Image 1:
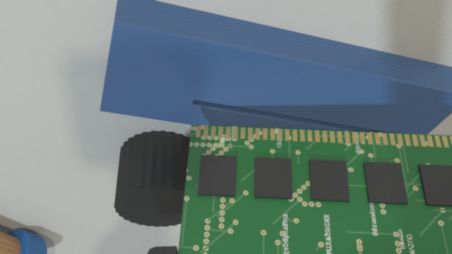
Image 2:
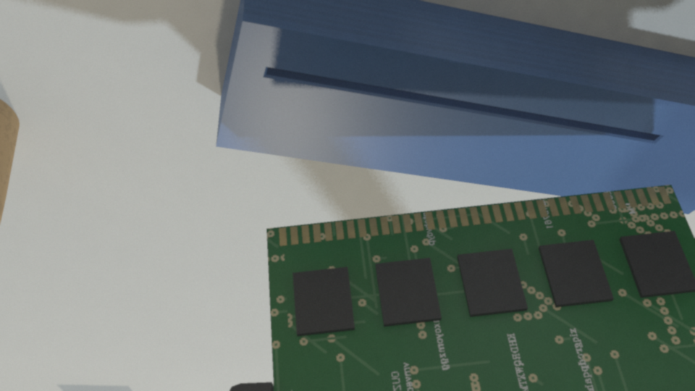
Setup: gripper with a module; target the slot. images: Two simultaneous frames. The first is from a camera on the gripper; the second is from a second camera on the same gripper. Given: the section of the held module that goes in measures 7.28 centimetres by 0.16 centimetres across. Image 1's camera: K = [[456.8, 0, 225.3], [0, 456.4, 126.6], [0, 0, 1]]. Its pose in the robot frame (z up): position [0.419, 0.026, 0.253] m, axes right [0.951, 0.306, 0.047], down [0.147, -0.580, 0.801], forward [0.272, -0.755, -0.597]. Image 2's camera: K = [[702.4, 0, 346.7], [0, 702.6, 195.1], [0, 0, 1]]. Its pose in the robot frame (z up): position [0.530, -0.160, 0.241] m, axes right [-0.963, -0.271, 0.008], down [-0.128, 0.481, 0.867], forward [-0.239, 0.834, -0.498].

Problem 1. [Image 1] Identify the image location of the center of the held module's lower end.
(325, 131)
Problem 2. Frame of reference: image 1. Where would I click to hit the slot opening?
(307, 121)
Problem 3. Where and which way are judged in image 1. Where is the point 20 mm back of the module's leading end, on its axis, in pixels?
(330, 199)
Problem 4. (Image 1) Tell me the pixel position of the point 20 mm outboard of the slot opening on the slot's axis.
(318, 177)
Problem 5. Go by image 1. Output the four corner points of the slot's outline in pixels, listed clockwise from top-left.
(198, 101), (406, 136), (402, 139), (196, 105)
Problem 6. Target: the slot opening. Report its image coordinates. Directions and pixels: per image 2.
(476, 108)
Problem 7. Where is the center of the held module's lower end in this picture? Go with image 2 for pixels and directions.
(469, 208)
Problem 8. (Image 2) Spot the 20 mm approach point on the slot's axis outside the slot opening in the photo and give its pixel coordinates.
(489, 209)
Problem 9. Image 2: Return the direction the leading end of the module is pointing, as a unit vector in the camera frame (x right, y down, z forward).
[-0.10, -0.83, 0.55]
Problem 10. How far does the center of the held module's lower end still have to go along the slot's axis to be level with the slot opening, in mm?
12.8 mm
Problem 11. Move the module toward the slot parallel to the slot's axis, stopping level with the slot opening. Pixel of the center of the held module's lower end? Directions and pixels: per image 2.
(463, 148)
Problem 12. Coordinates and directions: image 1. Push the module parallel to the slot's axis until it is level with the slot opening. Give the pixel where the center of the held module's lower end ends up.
(317, 95)
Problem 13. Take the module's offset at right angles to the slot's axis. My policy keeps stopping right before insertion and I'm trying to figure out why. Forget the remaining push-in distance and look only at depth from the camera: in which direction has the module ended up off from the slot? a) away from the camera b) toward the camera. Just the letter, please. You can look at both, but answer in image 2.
a
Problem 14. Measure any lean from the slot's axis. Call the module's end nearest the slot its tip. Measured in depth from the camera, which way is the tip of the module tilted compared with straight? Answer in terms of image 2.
Away from the camera
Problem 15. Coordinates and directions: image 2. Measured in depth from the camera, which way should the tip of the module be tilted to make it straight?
Toward the camera
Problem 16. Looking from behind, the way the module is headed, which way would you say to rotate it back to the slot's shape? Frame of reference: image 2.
Clockwise.
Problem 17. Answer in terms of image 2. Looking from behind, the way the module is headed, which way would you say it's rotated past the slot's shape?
Counterclockwise.
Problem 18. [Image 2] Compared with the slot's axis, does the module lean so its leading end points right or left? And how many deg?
6° left
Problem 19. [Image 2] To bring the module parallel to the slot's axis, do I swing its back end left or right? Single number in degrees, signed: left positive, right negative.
6
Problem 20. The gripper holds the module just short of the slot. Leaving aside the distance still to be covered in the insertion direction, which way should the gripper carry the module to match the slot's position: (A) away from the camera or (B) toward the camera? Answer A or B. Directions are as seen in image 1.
A
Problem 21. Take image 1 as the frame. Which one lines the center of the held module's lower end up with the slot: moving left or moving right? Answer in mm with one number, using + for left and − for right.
4.3
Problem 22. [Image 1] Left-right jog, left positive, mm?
4.3 mm
